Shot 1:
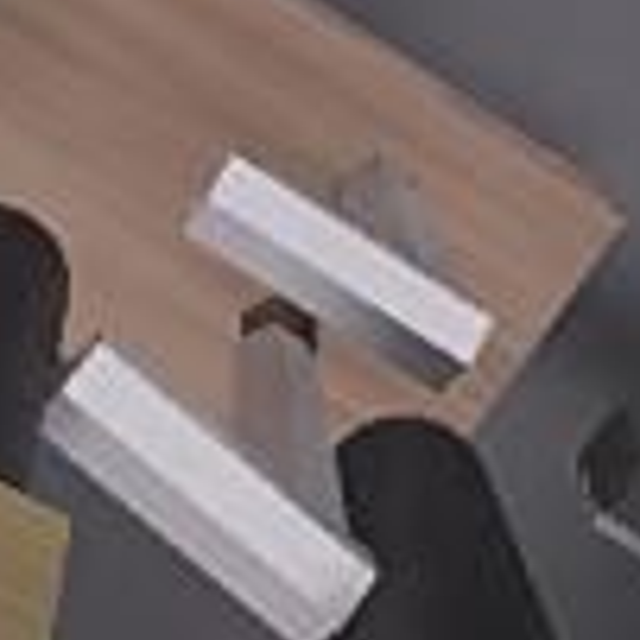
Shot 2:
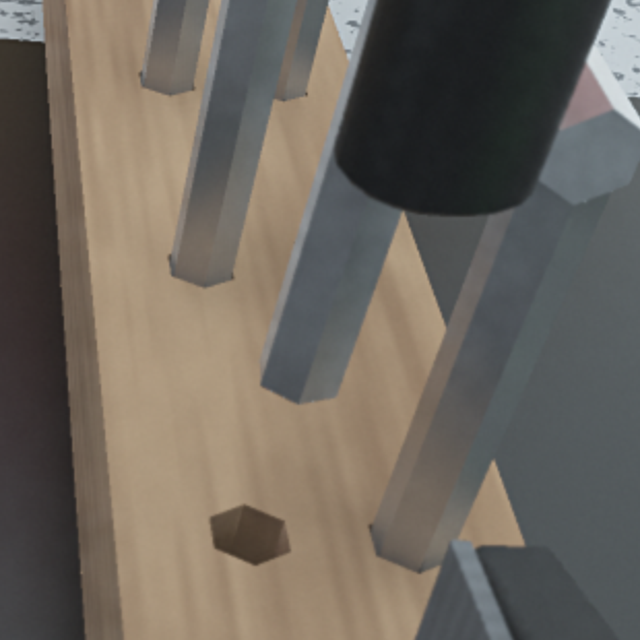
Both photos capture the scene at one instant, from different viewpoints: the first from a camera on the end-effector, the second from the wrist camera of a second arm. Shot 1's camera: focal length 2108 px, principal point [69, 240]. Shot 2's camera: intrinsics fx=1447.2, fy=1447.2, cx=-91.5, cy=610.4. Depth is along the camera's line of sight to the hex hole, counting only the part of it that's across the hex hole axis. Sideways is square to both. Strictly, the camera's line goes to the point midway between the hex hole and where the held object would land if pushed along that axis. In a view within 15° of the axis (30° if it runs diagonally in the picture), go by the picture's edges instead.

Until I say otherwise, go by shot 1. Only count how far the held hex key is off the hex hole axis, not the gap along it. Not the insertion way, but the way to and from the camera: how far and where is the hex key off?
2 mm too close to the camera
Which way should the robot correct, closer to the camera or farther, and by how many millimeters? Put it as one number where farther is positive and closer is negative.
+2 mm
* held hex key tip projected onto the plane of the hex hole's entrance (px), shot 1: [265, 314]
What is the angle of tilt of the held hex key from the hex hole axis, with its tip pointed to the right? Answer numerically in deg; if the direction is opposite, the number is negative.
0
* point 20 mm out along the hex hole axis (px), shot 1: [288, 401]
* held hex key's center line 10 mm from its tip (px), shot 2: [329, 282]
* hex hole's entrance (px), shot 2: [249, 534]
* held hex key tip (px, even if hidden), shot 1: [271, 365]
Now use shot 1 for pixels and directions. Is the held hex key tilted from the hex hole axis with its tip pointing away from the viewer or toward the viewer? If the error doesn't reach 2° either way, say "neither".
away
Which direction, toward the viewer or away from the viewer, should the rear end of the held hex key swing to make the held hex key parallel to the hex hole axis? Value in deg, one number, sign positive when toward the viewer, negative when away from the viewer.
-3
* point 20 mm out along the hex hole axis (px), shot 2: [300, 361]
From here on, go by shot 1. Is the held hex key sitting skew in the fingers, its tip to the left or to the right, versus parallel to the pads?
right
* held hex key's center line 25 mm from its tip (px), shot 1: [279, 447]
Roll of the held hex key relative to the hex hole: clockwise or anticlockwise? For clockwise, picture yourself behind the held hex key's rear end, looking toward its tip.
clockwise
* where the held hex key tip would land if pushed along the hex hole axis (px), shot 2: [256, 518]
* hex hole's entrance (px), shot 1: [280, 335]
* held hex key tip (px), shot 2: [296, 382]
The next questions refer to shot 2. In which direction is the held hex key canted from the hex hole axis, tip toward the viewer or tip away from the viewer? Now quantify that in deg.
2° toward
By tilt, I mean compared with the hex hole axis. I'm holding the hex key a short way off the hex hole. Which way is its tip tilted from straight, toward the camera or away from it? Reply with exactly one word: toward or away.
toward
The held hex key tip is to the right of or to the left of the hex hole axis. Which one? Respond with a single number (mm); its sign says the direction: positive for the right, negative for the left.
0
